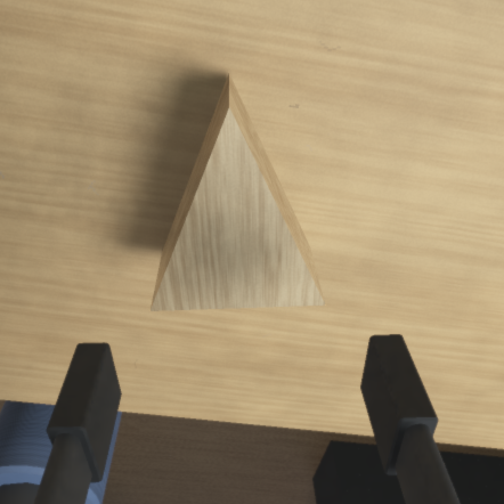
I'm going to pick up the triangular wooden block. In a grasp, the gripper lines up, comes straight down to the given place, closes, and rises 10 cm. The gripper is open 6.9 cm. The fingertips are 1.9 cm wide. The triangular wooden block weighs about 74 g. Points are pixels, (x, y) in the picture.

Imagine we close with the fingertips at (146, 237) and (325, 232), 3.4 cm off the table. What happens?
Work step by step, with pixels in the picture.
Way in: clear.
The fingers overlap it by 0.9 cm from their tips.
Width at the pads: 5.3 cm
Once gripped, the pads press on it about 25° from head-on.
Weight: about 74 g
Center of mass: (234, 223), 0.2 cm horizontally from the middle of where it's gripped
The pads can hold that.
Answer: It's held firmly, and lifts cleanly.
